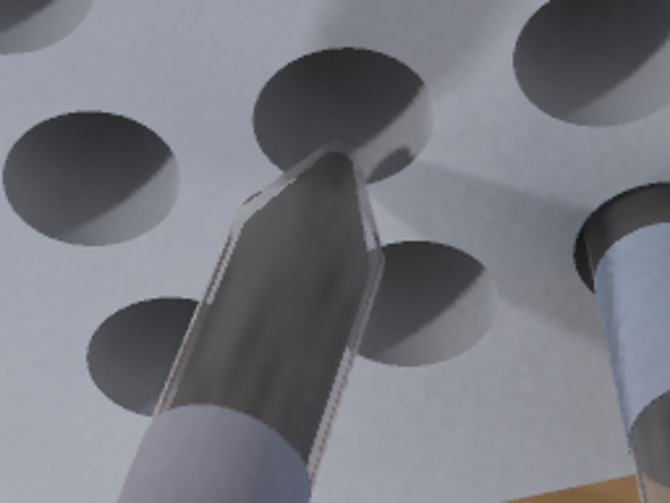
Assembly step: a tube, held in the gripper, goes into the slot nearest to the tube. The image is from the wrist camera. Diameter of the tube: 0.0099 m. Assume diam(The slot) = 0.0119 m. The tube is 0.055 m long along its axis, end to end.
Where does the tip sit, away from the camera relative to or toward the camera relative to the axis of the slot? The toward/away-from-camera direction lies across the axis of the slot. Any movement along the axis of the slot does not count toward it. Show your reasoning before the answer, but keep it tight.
Tip at [340, 156], slot at [343, 119]
Gap along the axis ≈ 0.5 mm
Pushed straight in, it lands at [339, 150]
Its miss has a component of 31.5 px away from the camera
Scale that way ≈ 11.66 px/mm
Offset = 31.5 / 11.66 = 2.7 mm
Final answer: Away
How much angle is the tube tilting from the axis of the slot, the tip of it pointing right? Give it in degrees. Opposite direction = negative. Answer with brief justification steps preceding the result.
Tip at [340, 156]
20 mm back along its center line: [260, 373]
If it were straight, that would be at [362, 384]
The difference has a component of 99.9 px left
At about 16.98 px/mm, that's 99.9 / 16.98 = 5.9 mm
Its back end leans asin(5.9 / 20) = 17° that way, so its tip points right
Final answer: 17
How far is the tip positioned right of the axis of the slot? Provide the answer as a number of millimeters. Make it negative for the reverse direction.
-0.4
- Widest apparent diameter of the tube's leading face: 38 px
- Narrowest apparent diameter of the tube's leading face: 28 px
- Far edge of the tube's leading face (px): [341, 170]
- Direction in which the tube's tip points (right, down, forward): [0.31, -0.50, 0.80]
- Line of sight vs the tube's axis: 43 deg
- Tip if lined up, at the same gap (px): [344, 124]
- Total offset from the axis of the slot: 2.7 mm
